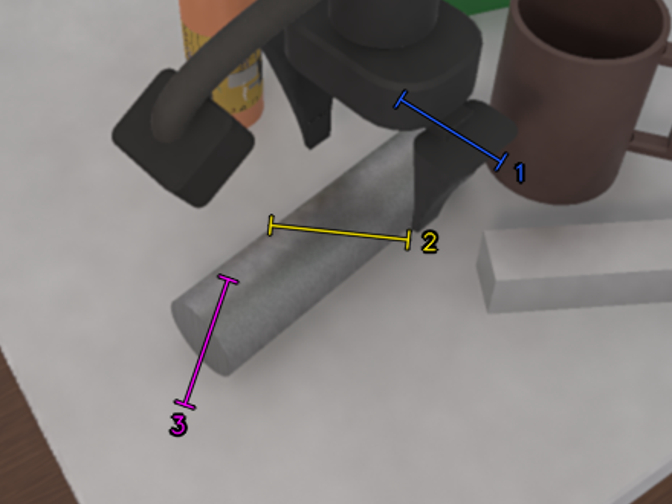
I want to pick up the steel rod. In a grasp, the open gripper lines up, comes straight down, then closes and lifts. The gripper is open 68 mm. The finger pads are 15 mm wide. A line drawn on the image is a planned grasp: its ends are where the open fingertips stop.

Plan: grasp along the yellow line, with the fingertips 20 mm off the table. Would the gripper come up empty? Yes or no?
Yes
